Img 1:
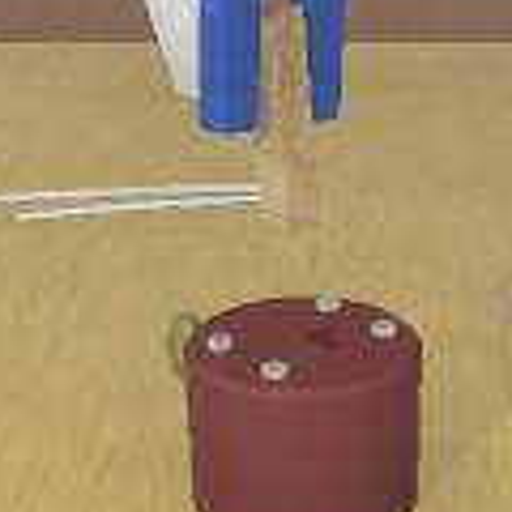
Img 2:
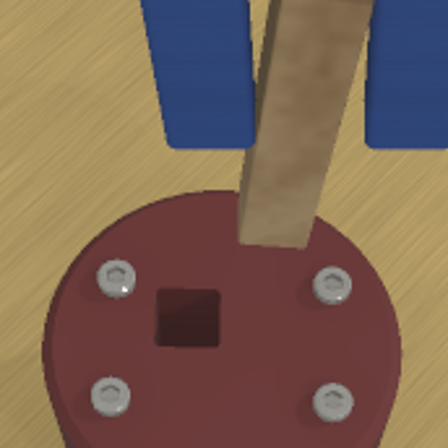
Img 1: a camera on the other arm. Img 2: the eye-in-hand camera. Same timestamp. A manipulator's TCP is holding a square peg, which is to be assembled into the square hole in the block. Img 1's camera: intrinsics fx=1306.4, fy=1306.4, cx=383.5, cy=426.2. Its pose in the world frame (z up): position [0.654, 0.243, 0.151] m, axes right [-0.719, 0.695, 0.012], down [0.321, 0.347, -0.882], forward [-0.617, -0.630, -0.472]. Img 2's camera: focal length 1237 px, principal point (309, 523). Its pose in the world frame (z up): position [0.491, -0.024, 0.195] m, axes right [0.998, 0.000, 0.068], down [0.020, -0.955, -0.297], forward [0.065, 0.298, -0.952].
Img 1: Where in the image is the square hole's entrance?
(332, 337)
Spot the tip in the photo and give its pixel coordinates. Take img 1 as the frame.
(291, 226)
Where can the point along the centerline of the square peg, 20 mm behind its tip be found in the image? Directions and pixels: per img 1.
(282, 127)
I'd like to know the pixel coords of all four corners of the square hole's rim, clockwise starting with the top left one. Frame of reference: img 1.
(302, 336), (334, 325), (362, 337), (330, 350)
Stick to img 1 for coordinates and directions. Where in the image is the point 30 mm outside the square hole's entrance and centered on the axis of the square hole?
(331, 200)
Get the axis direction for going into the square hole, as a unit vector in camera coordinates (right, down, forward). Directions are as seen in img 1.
[-0.01, 0.88, 0.47]
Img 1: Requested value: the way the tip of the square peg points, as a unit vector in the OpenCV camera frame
[0.04, 0.85, 0.52]
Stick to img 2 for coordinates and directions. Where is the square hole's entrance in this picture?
(187, 317)
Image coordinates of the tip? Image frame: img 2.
(272, 215)
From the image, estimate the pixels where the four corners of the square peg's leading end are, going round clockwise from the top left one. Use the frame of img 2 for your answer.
(239, 183), (306, 188), (306, 248), (238, 243)
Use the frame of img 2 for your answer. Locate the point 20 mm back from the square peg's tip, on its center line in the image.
(295, 114)
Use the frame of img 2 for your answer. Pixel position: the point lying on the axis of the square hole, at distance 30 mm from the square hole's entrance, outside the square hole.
(181, 200)
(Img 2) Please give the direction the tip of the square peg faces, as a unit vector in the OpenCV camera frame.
[-0.14, 0.29, 0.94]
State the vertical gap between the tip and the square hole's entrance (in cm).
2.7
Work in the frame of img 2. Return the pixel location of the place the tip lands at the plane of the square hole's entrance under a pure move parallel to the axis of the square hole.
(265, 319)
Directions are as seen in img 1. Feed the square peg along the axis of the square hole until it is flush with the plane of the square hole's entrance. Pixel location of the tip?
(293, 352)
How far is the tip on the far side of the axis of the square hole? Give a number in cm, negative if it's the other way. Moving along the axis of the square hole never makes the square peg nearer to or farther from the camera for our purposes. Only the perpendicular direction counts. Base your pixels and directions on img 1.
-0.7
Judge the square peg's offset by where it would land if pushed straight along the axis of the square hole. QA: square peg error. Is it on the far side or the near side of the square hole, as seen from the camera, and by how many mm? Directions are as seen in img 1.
Near side, 7 mm
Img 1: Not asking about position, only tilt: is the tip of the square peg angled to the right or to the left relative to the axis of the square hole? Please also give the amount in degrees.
3° right
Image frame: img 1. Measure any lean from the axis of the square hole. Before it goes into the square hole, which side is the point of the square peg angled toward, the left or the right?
It's angled toward the right.
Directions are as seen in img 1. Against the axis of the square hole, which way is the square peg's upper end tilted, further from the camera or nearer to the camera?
nearer
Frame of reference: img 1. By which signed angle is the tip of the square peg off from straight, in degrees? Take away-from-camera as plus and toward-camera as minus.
+3°
